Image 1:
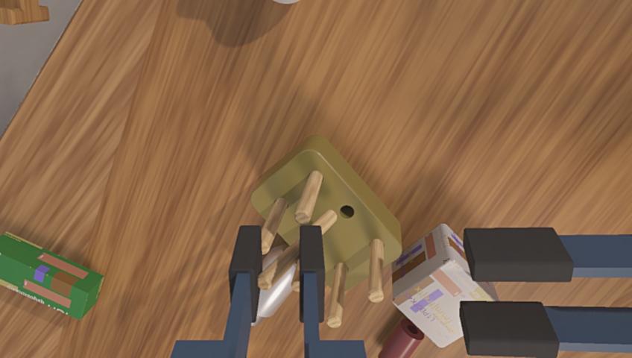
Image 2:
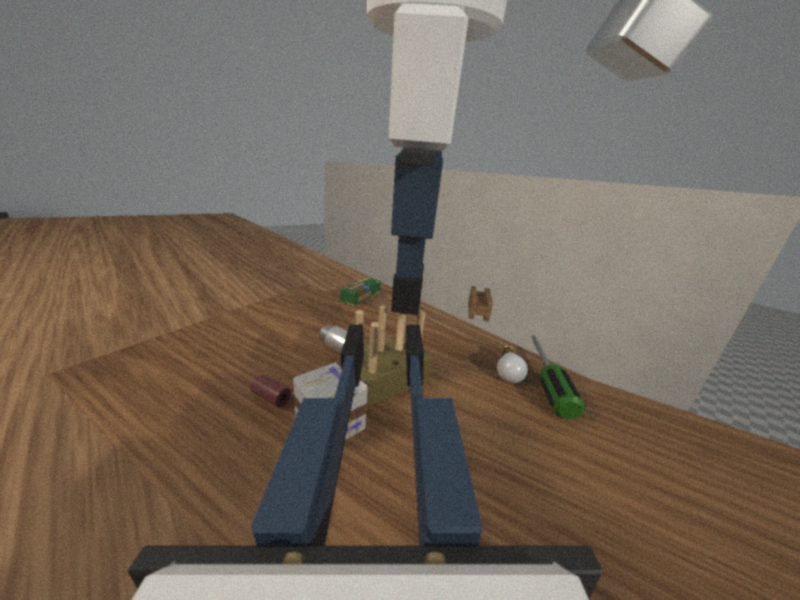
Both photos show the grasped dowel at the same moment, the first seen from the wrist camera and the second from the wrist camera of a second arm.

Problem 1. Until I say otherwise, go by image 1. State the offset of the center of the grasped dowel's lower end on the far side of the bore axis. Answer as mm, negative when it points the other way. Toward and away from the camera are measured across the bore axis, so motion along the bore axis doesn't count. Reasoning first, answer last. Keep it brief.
Image 1: leading end at [331, 215], bore at [346, 211]
Image 2: leading end at [398, 350], bore at [395, 362]
Let g be the gap along the axis, d the offset away from image 1's camera, and s the offset to the right in image 1
s ≈ -6.9 mm
In image 1 it looks 2.8 mm out along the axis: 0.45 g + 0.89 d + 0.03 s = 2.8
In image 2 it looks 10.3 mm out along the axis: 0.82 g + 0.1 d - 0.56 s = 10.3
Solving: g = 7.9 mm, d = -0.6 mm
Final answer: -0.6

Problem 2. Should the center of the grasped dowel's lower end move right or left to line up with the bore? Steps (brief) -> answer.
Leading end at [331, 215], bore at [346, 211]
Gap along the axis ≈ 7.8 mm
Pushed straight in, it lands at [332, 208]
Its miss has a component of 14.5 px left
Scale that way ≈ 2.09 px/mm
Offset = 14.5 / 2.09 = 6.9 mm
Final answer: Right

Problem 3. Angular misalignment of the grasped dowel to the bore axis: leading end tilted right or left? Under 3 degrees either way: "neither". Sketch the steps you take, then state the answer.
Leading end at [331, 215]
50 mm back along its center line: [277, 268]
If it were straight, that would be at [317, 276]
The difference has a component of 41.2 px left
At about 2.67 px/mm, that's 41.2 / 2.67 = 15.4 mm
Its rear end leans asin(15.4 / 50) = 18° that way, so its leading end points right
Final answer: Right
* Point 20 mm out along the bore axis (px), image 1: [343, 231]
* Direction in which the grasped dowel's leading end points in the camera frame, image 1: [0.46, -0.34, 0.82]
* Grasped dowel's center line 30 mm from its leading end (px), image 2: [402, 314]
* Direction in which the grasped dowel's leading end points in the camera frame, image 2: [-0.11, 0.99, 0.07]
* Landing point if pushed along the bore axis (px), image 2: [397, 357]

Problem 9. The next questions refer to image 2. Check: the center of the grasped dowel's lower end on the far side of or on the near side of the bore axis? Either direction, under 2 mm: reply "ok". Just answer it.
Far side

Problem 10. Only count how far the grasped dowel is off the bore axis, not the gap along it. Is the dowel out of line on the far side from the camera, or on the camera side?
On the far side from the camera, 6.7 mm.

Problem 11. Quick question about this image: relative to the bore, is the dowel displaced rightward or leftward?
It's displaced rightward.

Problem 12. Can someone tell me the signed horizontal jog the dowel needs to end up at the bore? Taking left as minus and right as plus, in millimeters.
-1.7 mm
